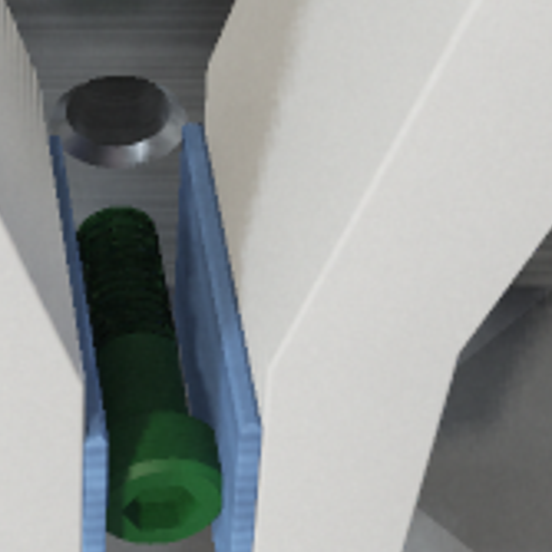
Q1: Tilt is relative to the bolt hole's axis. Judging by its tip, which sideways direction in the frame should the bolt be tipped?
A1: Right

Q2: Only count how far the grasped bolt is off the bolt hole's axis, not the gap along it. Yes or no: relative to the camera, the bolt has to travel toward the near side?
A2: No

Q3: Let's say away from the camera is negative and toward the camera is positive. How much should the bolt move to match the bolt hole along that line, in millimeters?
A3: -1.6 mm

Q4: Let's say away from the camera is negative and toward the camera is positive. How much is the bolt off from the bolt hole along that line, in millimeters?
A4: +1.6 mm
